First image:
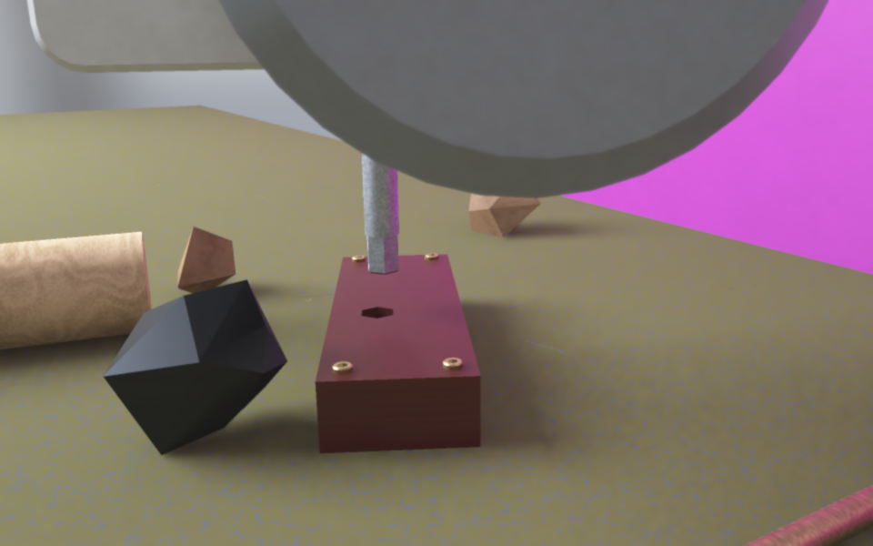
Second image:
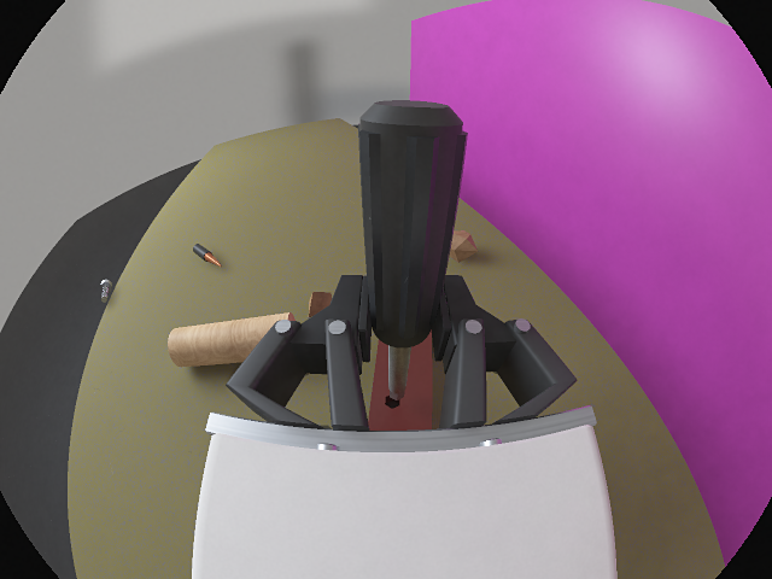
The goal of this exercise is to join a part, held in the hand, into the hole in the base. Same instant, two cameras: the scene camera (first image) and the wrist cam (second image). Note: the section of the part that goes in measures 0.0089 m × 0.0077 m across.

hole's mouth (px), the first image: (377, 312)
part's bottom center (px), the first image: (383, 270)
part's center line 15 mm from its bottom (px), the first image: (381, 214)
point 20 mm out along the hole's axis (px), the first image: (374, 239)
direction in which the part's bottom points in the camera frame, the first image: [0.02, 0.96, 0.28]
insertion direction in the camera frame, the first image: [0.02, 0.96, 0.28]
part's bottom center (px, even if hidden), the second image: (396, 393)
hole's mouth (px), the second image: (392, 401)
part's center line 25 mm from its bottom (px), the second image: (398, 372)
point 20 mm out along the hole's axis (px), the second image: (393, 386)
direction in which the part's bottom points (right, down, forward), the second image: [0.00, 0.70, 0.71]
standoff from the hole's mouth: 11.5 mm
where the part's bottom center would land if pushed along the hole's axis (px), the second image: (396, 401)
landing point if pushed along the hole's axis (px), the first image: (384, 312)
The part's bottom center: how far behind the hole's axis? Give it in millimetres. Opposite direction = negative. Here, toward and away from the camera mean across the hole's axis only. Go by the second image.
0.0
